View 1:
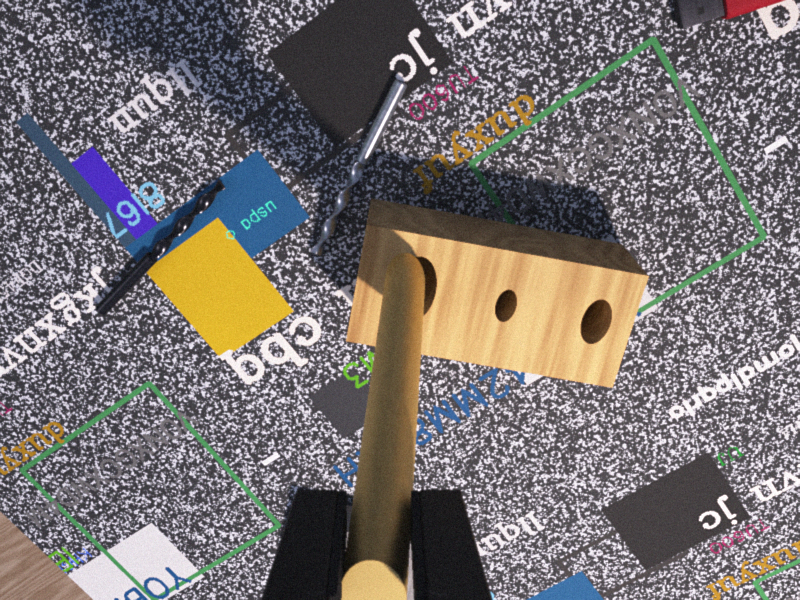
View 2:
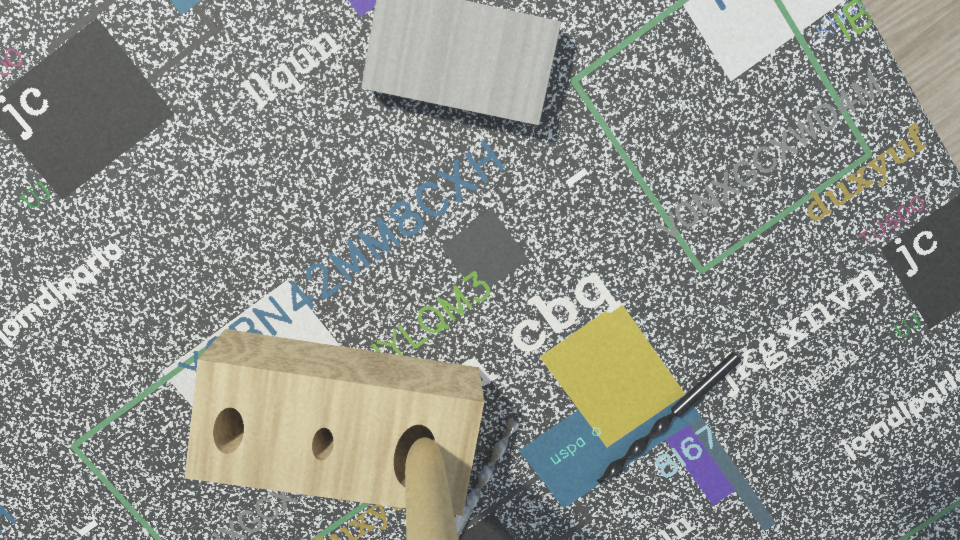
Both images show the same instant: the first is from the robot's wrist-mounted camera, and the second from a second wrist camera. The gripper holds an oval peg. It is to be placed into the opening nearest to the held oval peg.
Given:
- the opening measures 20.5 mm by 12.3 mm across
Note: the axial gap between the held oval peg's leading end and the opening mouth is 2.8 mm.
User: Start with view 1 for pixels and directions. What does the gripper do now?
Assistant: Tilt the oval peg's rear end 3 deg right and 10 deg toward the camera, pivoting on its tip. Roll it 10 deg clockwise, as seen from its rear end. Move the oval peg 2.8 mm right and 3.1 mm away from the camera. Then slide it straight in.
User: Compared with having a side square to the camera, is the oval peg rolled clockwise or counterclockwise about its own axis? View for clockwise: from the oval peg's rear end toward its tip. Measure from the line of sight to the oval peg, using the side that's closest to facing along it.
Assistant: Counterclockwise
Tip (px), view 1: (405, 283)
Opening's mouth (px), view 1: (414, 289)
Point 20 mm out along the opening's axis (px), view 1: (415, 316)
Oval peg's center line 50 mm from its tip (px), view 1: (393, 394)
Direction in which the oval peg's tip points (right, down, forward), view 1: [0.07, -0.52, 0.85]
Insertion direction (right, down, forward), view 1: [0.02, -0.37, 0.93]
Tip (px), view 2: (424, 470)
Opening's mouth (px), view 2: (415, 457)
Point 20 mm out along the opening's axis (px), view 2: (413, 490)
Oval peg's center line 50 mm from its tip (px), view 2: (431, 533)
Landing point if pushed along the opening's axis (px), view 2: (425, 466)
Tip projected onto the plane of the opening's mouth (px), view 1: (405, 279)
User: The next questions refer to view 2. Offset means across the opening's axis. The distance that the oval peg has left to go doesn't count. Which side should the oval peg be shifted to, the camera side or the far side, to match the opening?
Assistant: The camera side, 2.9 mm.
